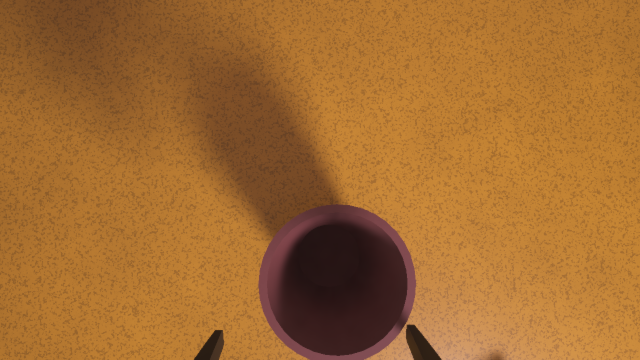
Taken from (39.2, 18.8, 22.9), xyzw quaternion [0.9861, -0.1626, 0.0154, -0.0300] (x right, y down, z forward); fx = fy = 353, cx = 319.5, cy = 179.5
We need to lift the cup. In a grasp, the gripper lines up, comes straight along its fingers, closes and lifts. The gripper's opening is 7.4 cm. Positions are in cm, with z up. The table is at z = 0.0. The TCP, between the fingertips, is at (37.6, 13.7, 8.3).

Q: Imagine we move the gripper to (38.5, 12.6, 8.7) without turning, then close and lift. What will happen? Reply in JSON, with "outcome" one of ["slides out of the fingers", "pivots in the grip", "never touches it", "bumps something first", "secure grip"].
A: {"outcome": "never touches it"}

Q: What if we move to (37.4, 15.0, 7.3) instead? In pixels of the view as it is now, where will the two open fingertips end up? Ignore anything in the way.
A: (213, 301) and (384, 297)

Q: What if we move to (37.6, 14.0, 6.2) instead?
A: (232, 312) and (392, 308)

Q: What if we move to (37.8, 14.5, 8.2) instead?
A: (220, 314) and (401, 309)

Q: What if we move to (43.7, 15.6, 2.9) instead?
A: (340, 231) and (470, 228)
